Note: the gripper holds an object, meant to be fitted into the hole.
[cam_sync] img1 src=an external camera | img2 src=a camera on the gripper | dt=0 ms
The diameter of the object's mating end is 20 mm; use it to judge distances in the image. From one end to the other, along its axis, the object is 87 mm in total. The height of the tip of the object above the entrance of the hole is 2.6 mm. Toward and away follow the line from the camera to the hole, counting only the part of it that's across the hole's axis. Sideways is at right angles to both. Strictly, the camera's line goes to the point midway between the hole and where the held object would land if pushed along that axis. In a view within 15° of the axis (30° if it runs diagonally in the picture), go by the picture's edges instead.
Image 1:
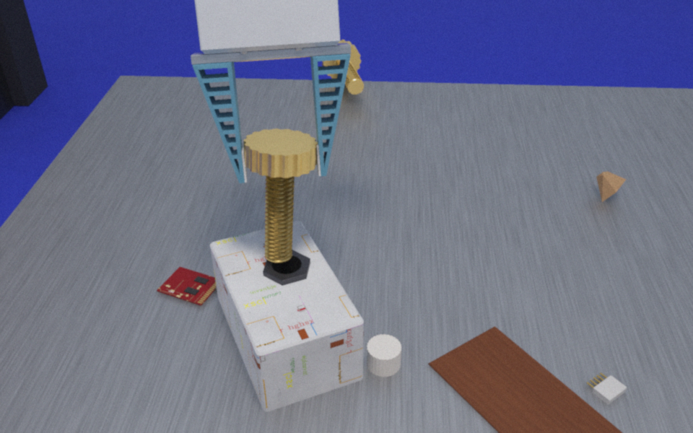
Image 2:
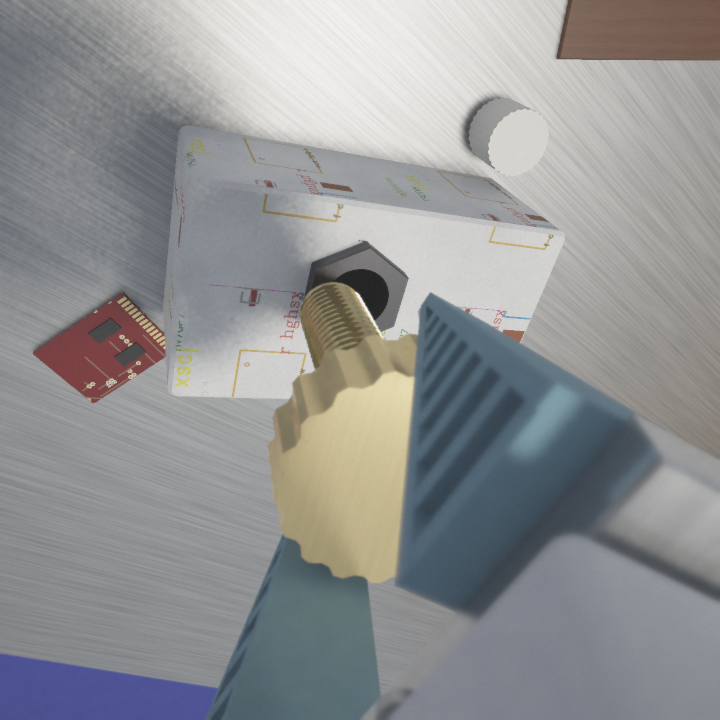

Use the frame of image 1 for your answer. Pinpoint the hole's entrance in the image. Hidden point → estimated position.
[286, 264]
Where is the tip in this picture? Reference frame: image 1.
[278, 256]
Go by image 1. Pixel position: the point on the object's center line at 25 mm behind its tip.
[279, 225]
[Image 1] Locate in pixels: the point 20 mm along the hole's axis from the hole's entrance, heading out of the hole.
[285, 242]
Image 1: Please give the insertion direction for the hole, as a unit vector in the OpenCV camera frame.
[0.01, 0.81, 0.59]
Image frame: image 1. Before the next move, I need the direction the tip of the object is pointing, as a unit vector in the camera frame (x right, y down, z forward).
[-0.06, 0.89, 0.46]
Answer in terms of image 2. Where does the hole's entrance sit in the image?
[356, 299]
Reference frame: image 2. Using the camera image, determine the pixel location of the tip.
[331, 311]
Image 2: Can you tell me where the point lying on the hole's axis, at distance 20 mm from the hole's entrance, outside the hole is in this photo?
[375, 333]
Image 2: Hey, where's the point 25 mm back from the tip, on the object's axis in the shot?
[345, 345]
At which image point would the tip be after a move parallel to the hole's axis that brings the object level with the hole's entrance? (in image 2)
[329, 307]
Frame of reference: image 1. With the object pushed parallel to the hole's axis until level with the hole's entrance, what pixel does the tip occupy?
[278, 258]
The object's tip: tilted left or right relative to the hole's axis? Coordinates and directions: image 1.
Left
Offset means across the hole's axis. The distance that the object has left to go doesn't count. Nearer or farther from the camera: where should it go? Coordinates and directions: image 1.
nearer
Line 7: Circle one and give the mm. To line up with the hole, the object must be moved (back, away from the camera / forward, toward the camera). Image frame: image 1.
Forward, toward the camera, 6.9 mm
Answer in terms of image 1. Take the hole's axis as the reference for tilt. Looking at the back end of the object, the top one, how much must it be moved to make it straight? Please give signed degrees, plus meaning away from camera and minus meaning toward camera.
-8°
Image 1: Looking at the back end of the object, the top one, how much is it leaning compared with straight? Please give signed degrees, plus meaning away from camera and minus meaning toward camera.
+8°
